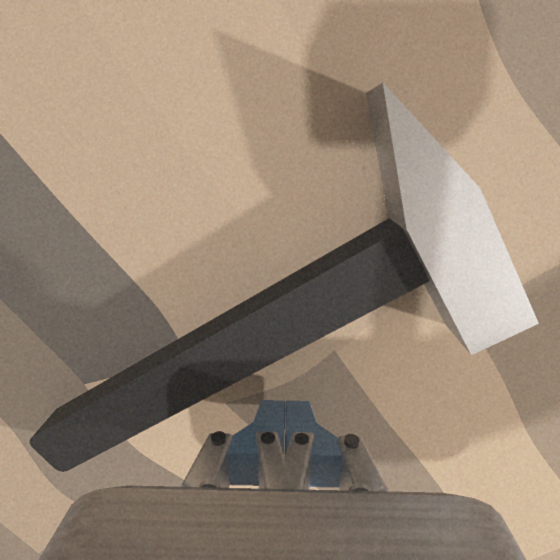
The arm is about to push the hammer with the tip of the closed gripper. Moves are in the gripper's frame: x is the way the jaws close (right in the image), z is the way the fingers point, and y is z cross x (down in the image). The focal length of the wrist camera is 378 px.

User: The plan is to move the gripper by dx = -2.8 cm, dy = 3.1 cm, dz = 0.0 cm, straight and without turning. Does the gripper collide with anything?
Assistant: No
